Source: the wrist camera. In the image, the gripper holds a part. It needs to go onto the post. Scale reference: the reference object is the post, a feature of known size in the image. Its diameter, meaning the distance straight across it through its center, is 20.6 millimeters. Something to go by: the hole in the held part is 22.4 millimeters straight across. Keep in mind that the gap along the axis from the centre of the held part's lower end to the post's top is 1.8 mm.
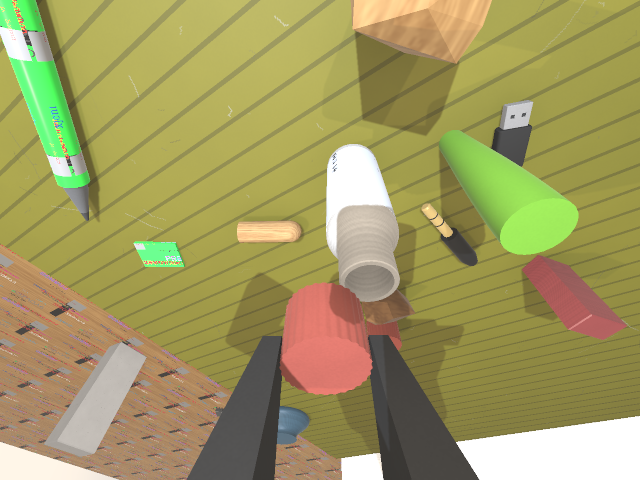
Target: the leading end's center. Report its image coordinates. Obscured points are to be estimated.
(324, 311)

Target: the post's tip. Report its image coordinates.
(369, 282)

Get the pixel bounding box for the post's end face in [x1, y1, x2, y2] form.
[340, 261, 398, 301]

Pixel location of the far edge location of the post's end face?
(369, 301)

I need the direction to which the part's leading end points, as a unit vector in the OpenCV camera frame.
[0.00, -0.50, 0.87]

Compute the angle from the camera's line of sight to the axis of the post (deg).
47°

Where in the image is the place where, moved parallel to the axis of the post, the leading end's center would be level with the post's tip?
(324, 307)

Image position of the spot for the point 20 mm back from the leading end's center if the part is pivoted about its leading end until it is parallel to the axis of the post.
(323, 364)

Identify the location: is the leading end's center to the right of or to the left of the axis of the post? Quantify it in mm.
left, 16.5 mm

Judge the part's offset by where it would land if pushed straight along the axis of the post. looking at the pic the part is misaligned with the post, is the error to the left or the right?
to the left

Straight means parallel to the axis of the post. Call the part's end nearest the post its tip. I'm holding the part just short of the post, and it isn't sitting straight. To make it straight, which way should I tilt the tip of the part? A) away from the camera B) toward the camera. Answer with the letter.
B

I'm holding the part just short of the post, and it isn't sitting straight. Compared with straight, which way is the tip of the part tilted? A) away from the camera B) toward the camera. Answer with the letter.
A

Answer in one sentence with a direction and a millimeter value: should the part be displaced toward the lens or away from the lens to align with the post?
It should be displaced 12.3 mm toward the lens.

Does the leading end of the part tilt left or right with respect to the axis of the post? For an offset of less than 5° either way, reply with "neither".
neither

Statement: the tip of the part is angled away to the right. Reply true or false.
false
